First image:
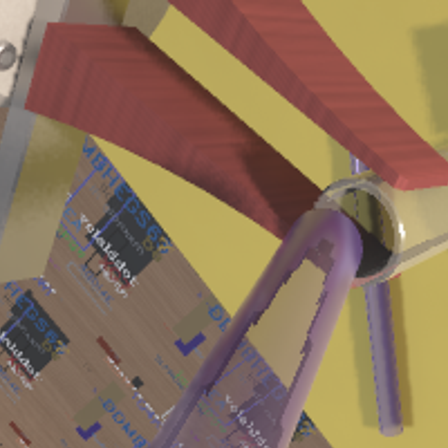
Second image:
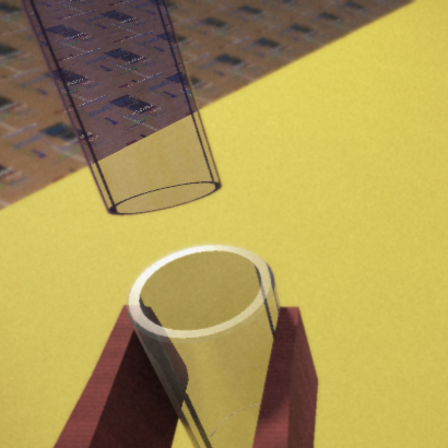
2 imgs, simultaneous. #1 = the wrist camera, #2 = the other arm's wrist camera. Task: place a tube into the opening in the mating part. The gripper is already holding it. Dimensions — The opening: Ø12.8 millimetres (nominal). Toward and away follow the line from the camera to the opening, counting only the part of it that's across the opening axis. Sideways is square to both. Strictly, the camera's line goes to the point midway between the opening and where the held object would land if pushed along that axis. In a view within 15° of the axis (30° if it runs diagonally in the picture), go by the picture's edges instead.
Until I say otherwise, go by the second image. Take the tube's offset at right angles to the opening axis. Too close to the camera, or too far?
Too far.
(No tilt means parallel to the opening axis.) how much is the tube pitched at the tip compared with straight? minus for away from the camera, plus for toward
+20.7°
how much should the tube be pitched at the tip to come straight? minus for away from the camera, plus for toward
-20.7°
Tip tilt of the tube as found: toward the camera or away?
As found, the tip is tilted 20.7° toward the camera.
